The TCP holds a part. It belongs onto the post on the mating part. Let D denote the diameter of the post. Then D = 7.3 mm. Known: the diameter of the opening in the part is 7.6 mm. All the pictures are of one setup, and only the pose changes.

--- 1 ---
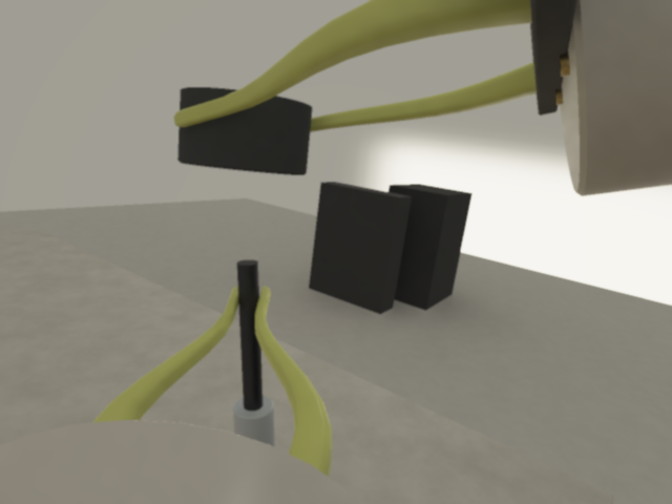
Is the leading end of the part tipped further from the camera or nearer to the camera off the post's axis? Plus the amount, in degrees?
2° nearer
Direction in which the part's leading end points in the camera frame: [-0.10, 0.98, 0.19]

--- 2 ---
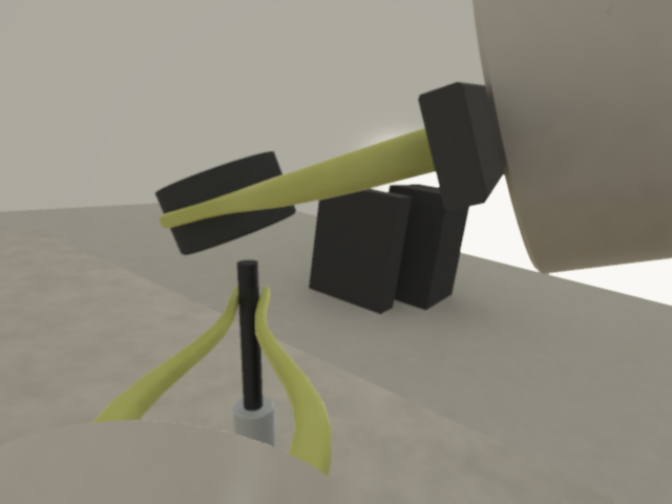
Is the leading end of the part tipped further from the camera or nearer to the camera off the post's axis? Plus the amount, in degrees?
8° nearer
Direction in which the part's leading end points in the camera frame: [0.34, 0.92, 0.17]

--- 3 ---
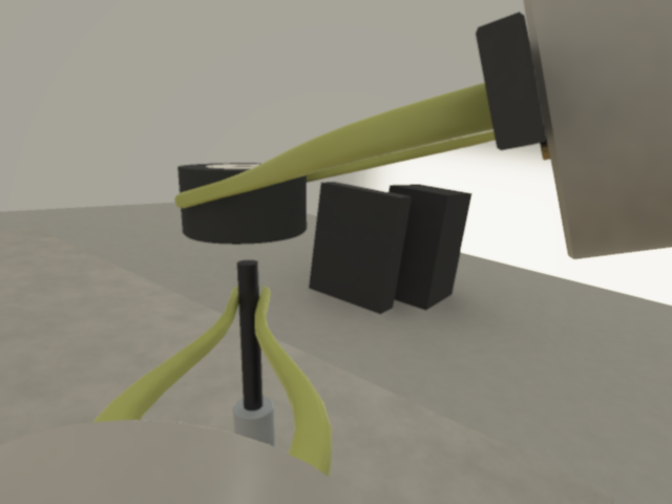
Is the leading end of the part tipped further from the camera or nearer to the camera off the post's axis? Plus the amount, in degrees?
0°
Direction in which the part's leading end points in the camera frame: [-0.01, 0.97, 0.25]

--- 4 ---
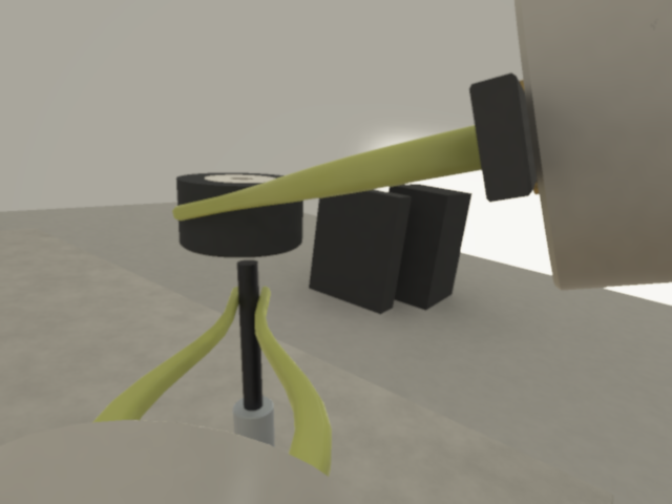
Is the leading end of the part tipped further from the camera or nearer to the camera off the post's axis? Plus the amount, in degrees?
1° further
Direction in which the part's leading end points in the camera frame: [-0.04, 0.96, 0.26]

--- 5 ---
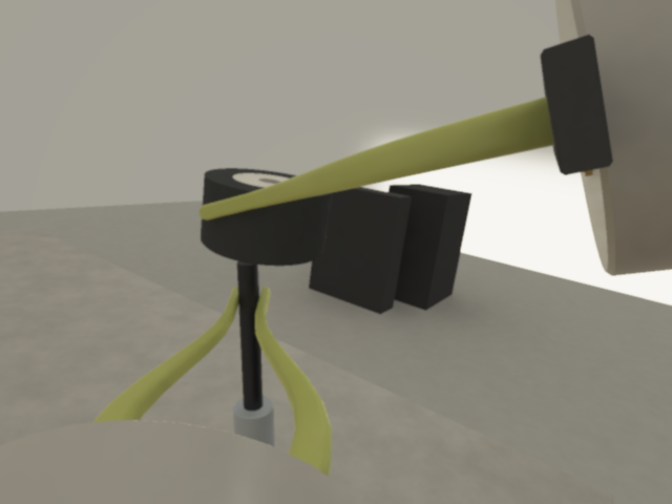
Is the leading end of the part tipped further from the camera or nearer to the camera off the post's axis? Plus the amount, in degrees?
5° further
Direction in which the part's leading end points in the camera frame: [-0.15, 0.94, 0.31]
